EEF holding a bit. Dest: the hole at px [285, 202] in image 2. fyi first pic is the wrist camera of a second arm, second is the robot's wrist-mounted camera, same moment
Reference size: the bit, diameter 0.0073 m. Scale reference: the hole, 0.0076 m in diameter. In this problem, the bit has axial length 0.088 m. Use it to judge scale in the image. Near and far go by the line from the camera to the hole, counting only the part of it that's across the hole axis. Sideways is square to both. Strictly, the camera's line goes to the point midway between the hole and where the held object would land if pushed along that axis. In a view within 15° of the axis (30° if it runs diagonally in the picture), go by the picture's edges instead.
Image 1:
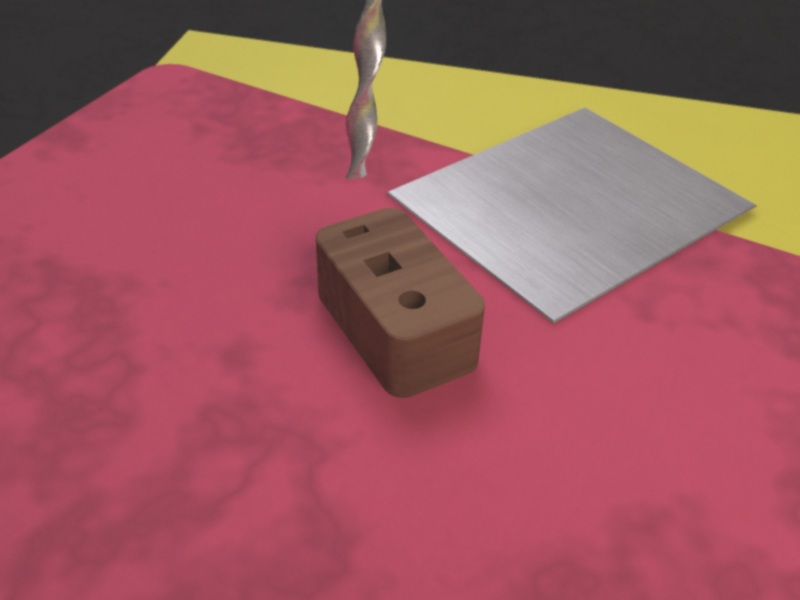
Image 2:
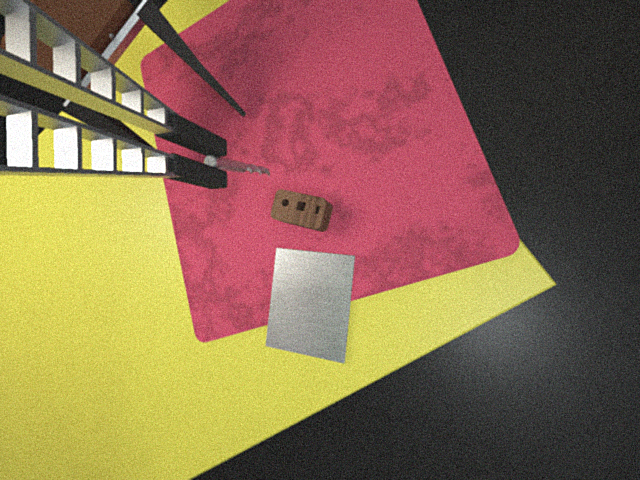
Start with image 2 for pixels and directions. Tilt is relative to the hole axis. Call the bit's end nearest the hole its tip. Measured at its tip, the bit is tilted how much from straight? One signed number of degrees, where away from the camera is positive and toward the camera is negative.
+14.1°
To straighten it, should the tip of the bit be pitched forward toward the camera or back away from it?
The tip should be pitched forward toward the camera.
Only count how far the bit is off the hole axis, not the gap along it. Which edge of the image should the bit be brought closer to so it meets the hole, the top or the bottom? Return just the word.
bottom
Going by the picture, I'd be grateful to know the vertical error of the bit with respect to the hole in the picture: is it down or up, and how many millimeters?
Up, 16 mm
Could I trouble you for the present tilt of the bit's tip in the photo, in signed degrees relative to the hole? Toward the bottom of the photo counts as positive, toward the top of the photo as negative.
-8.7°
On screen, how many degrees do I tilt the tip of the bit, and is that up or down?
8.7°, down
